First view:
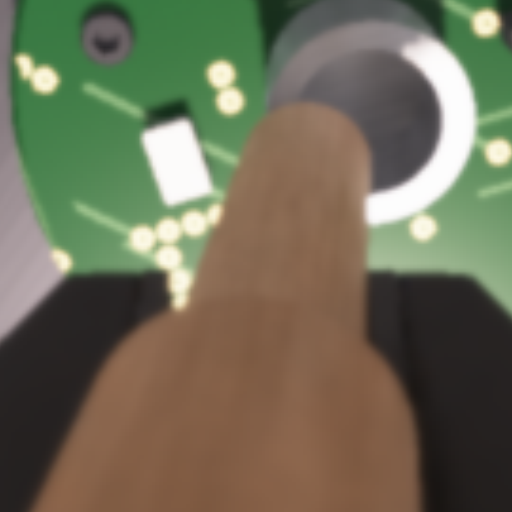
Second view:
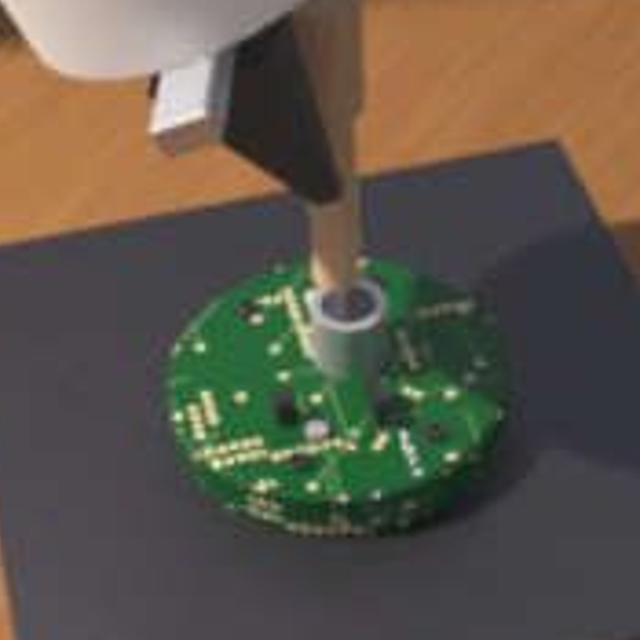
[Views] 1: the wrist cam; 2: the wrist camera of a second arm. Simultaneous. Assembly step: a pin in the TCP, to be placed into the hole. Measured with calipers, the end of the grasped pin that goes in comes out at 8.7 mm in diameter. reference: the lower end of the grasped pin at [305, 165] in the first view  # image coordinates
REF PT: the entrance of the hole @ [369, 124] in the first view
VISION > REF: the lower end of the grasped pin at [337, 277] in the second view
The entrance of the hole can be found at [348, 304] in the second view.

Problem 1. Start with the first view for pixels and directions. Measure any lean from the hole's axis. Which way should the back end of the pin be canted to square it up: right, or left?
It should be canted right.
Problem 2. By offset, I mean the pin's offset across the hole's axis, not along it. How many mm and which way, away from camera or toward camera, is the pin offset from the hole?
1.2 mm away from the camera.
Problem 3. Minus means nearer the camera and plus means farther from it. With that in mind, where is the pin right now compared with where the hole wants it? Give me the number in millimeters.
+1.2 mm
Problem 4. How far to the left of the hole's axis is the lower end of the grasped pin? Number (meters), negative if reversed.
0.0048
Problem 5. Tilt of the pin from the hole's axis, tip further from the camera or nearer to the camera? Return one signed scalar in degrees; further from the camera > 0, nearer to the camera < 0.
1
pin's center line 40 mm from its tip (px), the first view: [239, 494]
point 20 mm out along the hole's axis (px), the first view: [399, 223]
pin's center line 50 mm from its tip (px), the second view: [325, 36]
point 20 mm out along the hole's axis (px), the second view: [343, 220]
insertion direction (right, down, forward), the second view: [0.02, 0.69, 0.72]
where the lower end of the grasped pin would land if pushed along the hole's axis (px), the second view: [337, 287]
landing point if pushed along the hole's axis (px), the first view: [304, 154]
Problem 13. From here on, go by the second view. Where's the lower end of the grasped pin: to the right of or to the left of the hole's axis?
left
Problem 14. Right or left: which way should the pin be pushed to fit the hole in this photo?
It should be pushed to the right.
